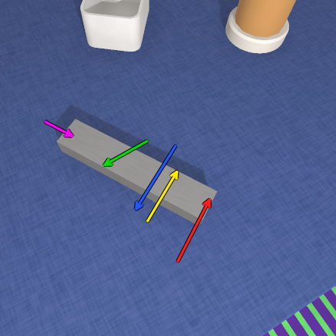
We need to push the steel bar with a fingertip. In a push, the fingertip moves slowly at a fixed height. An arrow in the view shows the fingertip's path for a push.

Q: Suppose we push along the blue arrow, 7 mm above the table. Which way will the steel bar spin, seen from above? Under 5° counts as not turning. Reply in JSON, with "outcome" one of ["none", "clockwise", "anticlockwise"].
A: {"outcome": "clockwise"}
